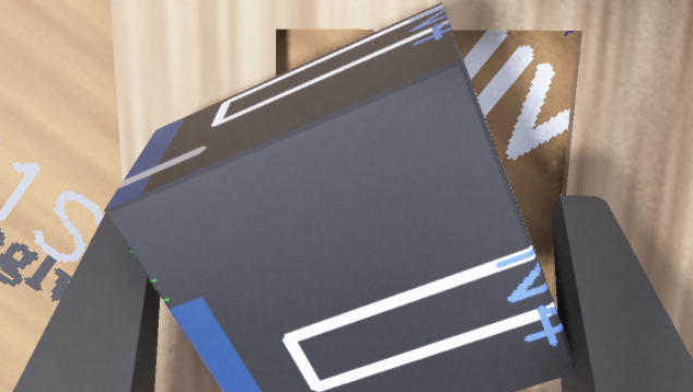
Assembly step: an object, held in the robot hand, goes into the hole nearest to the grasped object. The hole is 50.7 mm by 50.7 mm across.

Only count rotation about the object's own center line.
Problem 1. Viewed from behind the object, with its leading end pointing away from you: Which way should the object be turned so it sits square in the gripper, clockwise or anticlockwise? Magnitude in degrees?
clockwise, 25.4°
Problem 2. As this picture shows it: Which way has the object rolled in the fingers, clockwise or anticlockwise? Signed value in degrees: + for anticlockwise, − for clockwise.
+25.4
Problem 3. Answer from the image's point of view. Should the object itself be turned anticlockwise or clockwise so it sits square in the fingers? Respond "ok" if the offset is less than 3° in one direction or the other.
clockwise
